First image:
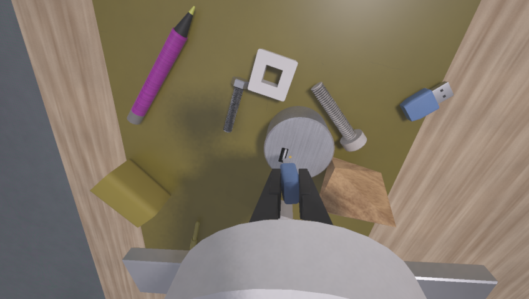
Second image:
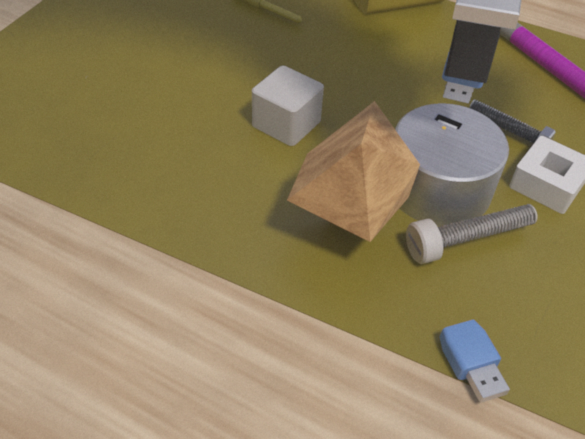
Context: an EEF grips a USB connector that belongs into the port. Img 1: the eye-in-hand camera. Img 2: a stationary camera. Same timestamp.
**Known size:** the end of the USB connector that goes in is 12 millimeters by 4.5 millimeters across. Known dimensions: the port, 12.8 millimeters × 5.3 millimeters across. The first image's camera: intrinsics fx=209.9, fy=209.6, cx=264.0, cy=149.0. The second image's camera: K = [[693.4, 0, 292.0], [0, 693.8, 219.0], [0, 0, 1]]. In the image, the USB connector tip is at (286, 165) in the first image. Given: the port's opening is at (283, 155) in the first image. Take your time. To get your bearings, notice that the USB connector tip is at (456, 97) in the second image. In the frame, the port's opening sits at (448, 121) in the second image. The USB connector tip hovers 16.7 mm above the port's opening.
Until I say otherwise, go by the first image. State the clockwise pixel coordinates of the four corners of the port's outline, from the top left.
(281, 147), (288, 148), (284, 163), (278, 161)
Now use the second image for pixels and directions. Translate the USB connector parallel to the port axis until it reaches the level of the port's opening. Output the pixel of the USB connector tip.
(448, 124)
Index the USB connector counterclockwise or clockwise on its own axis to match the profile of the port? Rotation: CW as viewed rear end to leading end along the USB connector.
Clockwise
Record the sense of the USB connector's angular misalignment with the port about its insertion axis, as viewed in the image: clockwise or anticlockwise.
anticlockwise
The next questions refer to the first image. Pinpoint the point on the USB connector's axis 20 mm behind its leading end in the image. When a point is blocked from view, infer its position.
(289, 181)
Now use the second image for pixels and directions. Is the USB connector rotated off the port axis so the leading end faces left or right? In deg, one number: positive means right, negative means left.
-2
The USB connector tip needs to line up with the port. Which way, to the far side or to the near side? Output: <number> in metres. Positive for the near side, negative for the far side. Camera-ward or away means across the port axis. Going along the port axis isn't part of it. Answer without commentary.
-0.002
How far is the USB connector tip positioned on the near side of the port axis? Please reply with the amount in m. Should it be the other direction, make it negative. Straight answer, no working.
0.002
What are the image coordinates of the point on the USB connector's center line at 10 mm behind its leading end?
(461, 81)
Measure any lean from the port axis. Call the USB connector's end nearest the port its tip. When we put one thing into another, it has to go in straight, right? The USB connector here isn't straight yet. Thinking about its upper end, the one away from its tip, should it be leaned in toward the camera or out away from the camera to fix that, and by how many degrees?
Out away from the camera, 6 degrees.
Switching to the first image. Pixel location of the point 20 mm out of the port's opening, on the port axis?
(282, 168)
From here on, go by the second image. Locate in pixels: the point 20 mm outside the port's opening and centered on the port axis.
(457, 88)
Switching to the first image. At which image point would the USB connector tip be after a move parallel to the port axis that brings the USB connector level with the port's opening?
(286, 154)
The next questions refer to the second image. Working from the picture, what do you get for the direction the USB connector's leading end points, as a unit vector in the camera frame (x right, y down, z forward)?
[-0.04, 0.57, 0.82]
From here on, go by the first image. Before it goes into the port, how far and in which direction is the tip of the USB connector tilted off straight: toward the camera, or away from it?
2° away from the camera
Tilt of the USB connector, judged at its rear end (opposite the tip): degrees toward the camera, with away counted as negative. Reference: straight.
2°
